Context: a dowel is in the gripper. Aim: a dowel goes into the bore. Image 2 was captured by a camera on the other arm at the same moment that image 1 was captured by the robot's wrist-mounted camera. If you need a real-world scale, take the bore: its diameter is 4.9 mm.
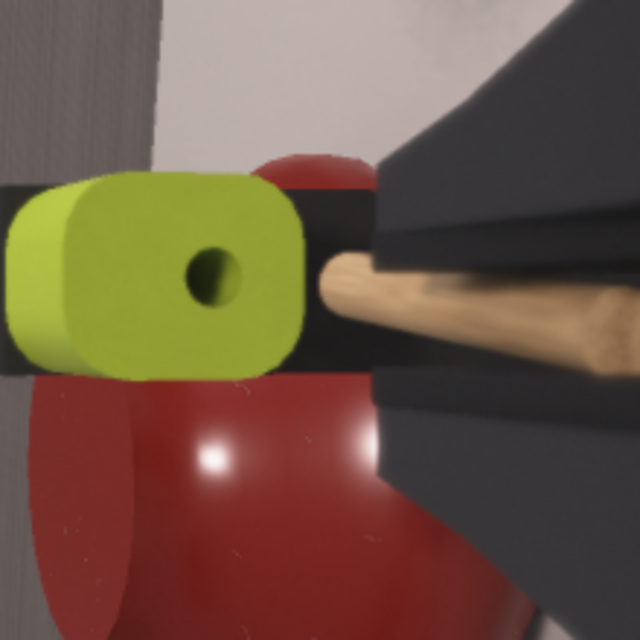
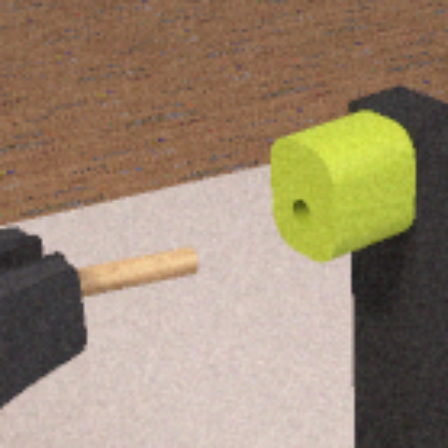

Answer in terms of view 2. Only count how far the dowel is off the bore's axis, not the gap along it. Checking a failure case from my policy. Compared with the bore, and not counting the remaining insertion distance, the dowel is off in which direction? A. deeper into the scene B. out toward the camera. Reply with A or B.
A

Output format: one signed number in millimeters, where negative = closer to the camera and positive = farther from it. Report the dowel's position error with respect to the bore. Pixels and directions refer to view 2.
1.7

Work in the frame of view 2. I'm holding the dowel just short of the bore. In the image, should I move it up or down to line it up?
up

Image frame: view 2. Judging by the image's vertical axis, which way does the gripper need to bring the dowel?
Up

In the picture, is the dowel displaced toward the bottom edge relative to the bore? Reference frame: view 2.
Yes

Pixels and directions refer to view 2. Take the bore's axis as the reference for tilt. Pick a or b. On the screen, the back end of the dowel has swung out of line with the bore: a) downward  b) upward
b

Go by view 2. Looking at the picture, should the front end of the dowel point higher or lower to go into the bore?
higher

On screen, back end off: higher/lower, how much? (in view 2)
Higher, 8°
